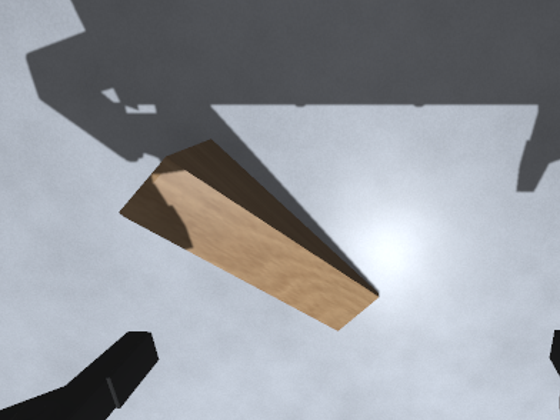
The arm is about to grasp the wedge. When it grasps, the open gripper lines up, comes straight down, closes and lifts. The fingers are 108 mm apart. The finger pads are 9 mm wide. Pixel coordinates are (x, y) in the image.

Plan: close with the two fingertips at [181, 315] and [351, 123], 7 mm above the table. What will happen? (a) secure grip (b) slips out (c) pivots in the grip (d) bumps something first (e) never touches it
a
